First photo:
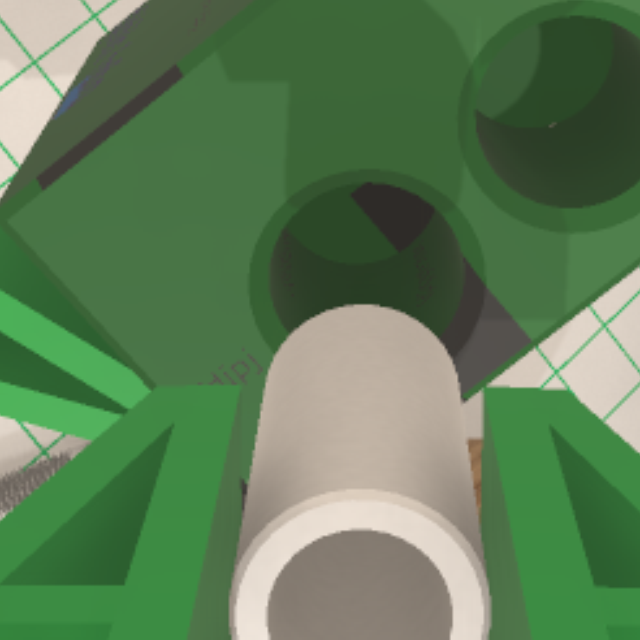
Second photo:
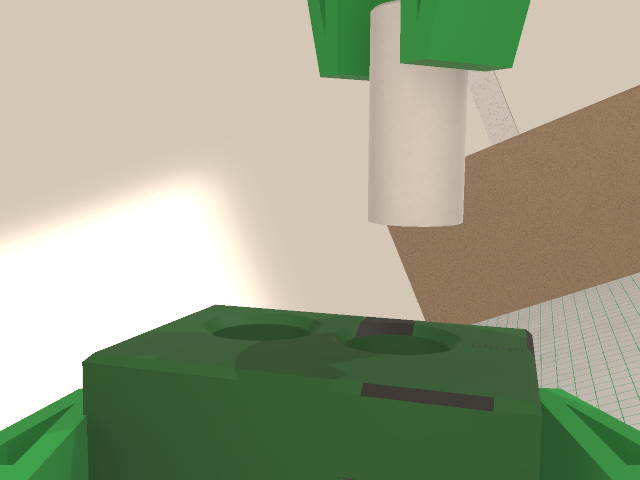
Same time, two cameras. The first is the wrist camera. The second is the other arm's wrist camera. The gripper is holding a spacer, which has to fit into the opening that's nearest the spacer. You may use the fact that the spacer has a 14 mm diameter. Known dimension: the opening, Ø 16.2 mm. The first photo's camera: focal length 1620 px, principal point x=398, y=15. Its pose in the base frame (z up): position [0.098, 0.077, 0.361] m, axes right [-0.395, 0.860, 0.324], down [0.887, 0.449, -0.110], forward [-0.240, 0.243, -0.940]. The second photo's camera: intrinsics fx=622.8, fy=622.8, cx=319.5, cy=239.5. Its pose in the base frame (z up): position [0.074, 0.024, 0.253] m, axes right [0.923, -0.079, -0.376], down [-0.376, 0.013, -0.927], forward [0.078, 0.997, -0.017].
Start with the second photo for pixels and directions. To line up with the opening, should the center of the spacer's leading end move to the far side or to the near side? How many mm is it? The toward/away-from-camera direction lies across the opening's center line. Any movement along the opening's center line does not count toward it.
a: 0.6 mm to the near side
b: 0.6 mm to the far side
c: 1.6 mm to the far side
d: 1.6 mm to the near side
a

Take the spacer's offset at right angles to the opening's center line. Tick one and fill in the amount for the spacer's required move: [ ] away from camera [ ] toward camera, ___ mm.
Toward camera, 0.6 mm

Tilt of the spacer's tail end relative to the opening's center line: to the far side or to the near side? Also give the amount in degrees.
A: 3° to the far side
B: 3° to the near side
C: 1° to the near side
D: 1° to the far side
B
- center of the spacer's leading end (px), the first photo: x=362, y=398
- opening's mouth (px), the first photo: x=367, y=283
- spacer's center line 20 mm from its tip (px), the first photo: x=360, y=528
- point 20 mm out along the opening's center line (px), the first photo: x=378, y=384
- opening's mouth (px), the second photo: x=396, y=337
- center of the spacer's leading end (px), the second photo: x=414, y=220
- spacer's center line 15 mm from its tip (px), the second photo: x=417, y=118
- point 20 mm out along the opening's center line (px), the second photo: x=399, y=204
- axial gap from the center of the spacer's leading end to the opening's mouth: 17.6 mm
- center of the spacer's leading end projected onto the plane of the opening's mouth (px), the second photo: x=411, y=336
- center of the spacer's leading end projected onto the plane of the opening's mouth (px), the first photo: x=354, y=308

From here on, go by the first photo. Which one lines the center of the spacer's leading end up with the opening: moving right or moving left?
right
